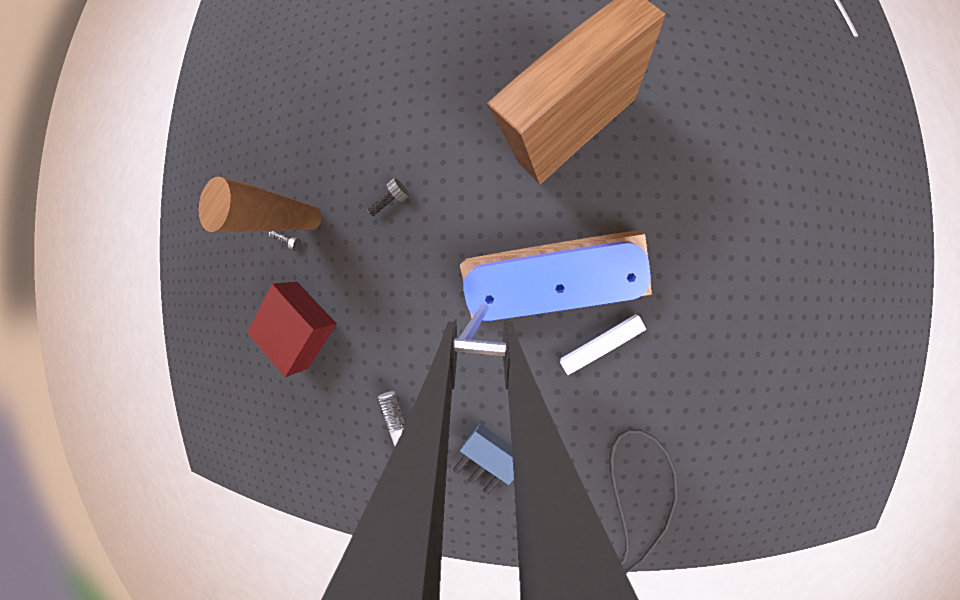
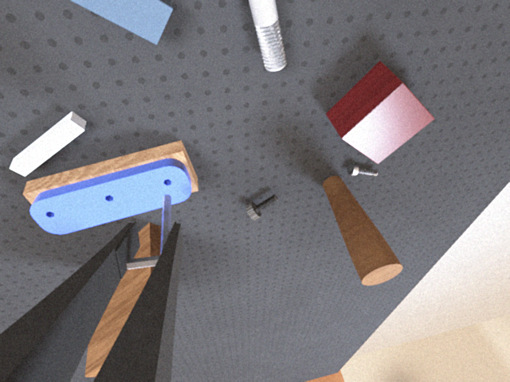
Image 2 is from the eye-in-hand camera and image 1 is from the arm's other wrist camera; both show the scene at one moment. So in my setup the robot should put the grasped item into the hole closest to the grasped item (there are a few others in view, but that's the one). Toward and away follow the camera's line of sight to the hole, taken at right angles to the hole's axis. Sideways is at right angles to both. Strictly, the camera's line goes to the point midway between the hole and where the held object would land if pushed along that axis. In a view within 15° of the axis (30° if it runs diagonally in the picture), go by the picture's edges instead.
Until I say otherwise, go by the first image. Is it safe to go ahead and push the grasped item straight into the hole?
No. Roll the grasped item 13 degrees counterclockwise, as seen from its back end. Then push it straight in.
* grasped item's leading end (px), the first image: (484, 307)
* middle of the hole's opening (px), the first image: (489, 299)
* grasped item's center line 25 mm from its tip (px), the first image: (473, 324)
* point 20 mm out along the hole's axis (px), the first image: (482, 311)
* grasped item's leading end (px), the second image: (167, 197)
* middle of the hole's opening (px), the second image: (167, 182)
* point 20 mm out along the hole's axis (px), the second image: (166, 202)
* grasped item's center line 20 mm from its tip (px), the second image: (166, 220)
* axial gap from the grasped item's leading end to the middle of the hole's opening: 14.6 mm
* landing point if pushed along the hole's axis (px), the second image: (167, 182)
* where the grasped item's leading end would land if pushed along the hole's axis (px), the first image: (489, 299)
